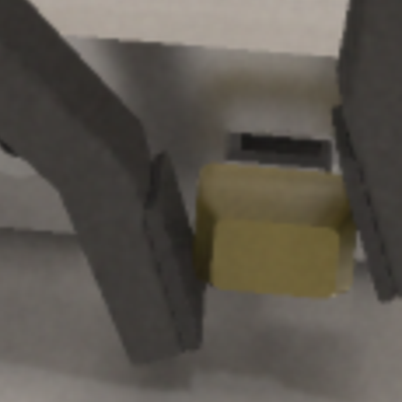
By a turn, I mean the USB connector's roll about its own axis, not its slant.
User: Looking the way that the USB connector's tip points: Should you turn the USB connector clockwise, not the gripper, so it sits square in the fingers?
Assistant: no

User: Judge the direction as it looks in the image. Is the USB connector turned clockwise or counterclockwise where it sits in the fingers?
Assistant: clockwise
